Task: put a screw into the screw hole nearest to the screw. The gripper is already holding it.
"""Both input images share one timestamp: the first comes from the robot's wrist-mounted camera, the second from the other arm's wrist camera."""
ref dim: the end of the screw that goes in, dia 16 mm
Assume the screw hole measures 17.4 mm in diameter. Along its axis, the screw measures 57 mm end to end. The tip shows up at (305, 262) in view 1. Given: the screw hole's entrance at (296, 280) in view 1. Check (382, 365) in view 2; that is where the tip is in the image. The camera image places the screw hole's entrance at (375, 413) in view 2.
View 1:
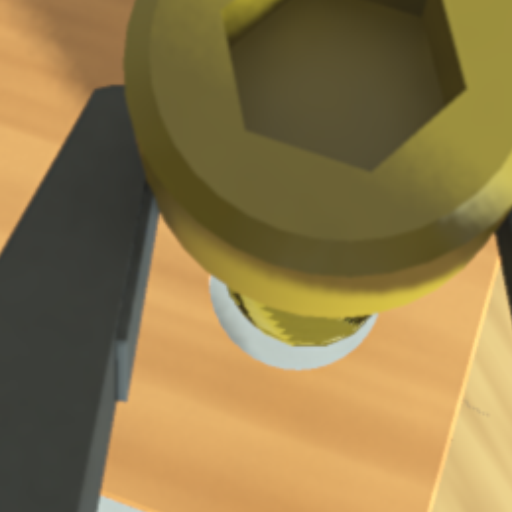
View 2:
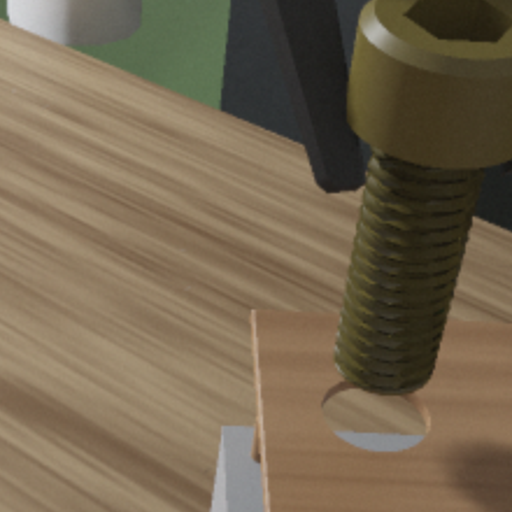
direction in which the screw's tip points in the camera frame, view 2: [-0.05, 0.73, 0.68]
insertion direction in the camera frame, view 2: [-0.06, 0.71, 0.70]
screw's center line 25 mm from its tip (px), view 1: (317, 194)
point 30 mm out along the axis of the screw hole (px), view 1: (305, 198)
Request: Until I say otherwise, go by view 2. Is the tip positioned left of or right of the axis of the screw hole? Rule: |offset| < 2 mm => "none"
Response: none
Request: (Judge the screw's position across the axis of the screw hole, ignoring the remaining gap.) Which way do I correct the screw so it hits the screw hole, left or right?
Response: right
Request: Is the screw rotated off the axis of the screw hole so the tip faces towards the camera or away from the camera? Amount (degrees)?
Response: 1° towards
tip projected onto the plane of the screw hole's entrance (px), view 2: (371, 412)
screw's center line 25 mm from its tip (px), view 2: (412, 230)
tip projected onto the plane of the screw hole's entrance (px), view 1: (302, 285)
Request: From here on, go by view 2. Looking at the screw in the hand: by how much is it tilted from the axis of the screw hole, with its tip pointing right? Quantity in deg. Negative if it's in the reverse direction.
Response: 1
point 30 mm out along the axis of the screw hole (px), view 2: (413, 261)
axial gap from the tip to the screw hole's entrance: 10 mm
